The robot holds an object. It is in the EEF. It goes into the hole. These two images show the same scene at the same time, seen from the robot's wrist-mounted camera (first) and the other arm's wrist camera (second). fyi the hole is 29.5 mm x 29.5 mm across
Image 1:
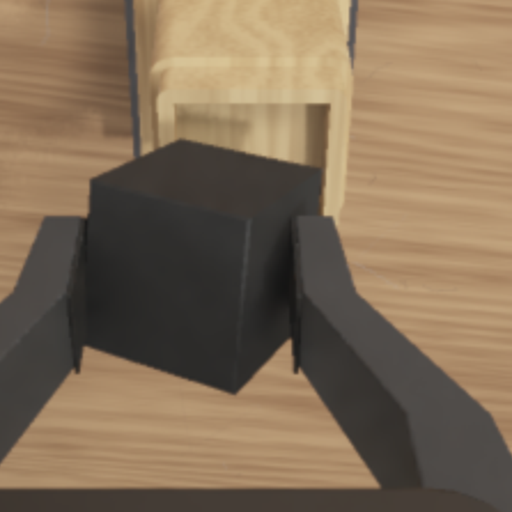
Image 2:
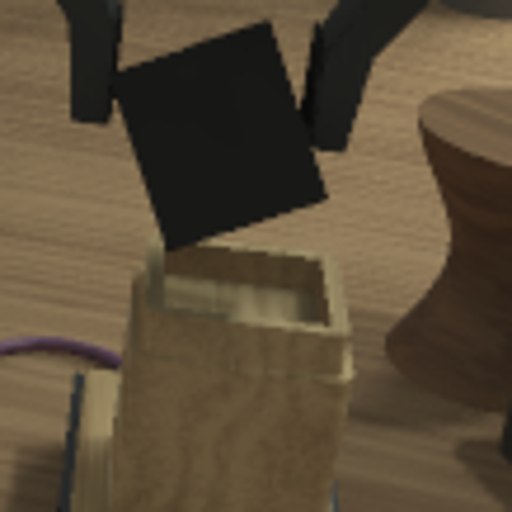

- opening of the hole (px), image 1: (251, 165)
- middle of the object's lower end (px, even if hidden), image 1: (243, 226)
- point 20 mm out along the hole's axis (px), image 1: (253, 235)
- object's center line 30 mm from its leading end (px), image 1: (165, 281)
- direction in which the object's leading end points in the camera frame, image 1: [0.43, -0.10, 0.90]
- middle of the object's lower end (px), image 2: (247, 225)
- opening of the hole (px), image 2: (245, 281)
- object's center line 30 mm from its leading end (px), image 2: (194, 63)
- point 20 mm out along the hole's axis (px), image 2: (261, 178)
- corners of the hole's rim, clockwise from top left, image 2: (165, 239), (320, 259), (332, 326), (163, 305)
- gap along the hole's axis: 12.7 mm
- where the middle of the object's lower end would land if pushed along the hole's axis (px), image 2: (236, 290)
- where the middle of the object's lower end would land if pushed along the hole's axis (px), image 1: (242, 183)
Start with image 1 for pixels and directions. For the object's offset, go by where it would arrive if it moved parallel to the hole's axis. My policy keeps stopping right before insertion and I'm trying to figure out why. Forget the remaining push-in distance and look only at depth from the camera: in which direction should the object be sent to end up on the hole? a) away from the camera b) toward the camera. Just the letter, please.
b
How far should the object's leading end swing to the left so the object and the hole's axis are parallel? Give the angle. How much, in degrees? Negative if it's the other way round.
+25
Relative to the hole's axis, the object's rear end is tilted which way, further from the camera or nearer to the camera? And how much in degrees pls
nearer, 24°
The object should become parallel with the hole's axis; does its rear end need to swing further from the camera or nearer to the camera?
further
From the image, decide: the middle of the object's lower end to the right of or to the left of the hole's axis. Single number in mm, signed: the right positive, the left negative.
-1.7
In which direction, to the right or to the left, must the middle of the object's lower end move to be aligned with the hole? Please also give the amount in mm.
right, 1.7 mm
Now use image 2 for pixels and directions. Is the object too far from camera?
No
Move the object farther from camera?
Yes
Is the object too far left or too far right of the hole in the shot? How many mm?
Left, 1.2 mm
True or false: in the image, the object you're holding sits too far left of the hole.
True
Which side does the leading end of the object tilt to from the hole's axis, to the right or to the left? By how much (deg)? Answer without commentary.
right, 27°
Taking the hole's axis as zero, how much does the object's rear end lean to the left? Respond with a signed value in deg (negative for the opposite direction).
+27
